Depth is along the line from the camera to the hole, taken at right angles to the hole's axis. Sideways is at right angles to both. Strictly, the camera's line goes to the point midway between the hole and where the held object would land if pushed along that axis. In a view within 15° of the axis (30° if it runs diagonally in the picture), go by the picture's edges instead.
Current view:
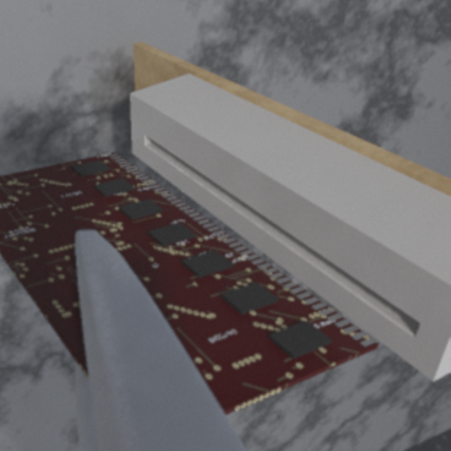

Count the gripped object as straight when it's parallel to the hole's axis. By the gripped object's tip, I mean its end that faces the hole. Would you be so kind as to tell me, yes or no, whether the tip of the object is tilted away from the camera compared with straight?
Yes

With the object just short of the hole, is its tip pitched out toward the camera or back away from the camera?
Back away from the camera

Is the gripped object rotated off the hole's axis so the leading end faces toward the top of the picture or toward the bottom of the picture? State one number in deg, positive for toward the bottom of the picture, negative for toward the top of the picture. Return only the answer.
5

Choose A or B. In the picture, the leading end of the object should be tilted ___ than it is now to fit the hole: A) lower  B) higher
B

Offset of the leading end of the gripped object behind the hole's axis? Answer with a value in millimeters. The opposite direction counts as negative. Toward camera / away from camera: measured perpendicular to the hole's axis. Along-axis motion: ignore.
-0.4

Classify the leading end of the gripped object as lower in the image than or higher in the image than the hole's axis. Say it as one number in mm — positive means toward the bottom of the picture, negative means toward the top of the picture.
0.5

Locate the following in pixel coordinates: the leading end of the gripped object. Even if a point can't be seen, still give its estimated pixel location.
(213, 225)

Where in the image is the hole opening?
(245, 210)

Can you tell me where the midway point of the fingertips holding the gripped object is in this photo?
(83, 250)

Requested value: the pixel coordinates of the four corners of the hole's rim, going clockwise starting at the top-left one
(145, 136), (416, 322), (412, 334), (145, 145)

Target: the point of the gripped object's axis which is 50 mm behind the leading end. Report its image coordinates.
(62, 267)

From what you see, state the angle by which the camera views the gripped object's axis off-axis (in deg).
50°

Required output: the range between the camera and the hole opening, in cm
18.0 cm

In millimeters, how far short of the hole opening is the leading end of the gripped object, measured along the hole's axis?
12.0 mm

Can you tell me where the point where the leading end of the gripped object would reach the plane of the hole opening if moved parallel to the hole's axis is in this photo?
(246, 211)

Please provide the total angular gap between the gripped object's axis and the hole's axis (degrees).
11°
